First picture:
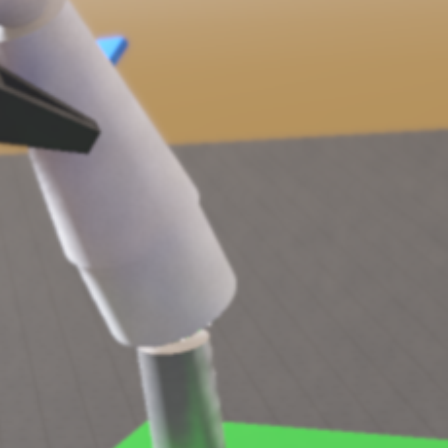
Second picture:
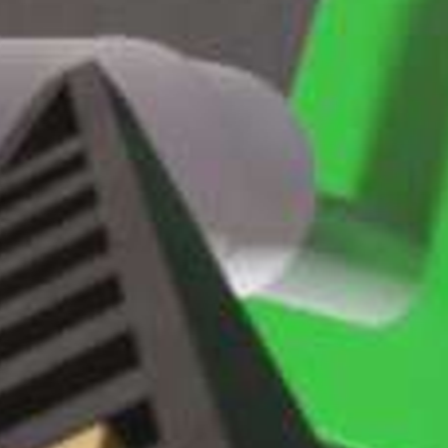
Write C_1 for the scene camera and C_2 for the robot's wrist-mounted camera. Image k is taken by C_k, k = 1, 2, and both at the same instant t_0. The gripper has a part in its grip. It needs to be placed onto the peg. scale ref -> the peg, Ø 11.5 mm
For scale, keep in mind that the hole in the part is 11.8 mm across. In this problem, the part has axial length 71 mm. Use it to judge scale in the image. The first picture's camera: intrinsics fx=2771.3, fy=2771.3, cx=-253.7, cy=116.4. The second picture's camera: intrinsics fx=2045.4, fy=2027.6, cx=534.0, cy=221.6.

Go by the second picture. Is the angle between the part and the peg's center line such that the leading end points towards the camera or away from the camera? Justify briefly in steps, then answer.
If it were straight, the part would be seen about 44° from end-on
It's seen about 25° from end-on
Its rear end leans 44 - 25 = 19° towards the camera, so its leading end points away from the camera
Answer: away
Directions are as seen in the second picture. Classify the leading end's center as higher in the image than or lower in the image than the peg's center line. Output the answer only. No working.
higher
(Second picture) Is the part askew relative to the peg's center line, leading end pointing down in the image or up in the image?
up
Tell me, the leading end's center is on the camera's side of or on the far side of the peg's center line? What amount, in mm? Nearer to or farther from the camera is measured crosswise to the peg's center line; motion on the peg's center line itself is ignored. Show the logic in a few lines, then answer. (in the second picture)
The second picture: leading end at (207, 184), peg at (231, 223)
The first picture: leading end at (174, 305), peg at (172, 340)
Let g be the gap along the axis, d the offset away from the second picture's camera, and s the offset downward in the second picture
s ≈ -2.8 mm
In the second picture it looks 3.1 mm out along the axis: 0.69 g + 0.73 d + 0.01 s = 3.1
In the first picture it looks 5.4 mm out along the axis: 0.94 g + 0.29 d + 0.19 s = 5.4
Solving: g = 7.0 mm, d = -2.4 mm
Answer: 2.4 mm to the camera's side
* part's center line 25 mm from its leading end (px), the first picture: (110, 181)
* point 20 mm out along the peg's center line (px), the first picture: (154, 222)
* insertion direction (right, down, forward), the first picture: [0.18, 0.95, 0.25]
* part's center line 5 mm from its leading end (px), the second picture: (182, 182)
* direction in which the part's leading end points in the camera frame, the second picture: [0.28, 0.02, 0.96]
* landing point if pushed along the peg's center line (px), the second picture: (260, 201)
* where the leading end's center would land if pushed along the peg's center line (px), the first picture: (180, 347)
